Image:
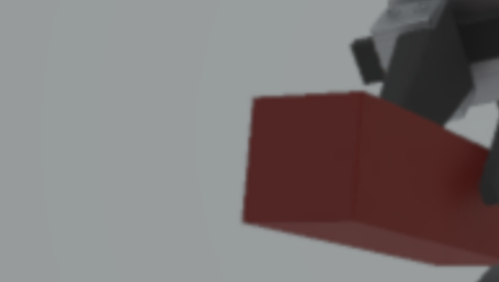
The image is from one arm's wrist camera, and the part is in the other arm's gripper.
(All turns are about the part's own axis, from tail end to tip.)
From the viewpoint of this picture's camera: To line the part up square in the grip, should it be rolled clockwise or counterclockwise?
counterclockwise
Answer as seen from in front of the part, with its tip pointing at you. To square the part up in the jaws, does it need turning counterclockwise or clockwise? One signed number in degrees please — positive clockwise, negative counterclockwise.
-9.3
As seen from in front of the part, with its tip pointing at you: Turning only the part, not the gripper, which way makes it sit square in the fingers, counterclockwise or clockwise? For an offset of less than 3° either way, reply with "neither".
counterclockwise
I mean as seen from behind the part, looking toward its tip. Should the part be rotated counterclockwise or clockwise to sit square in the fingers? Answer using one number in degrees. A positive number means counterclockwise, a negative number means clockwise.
-9.3
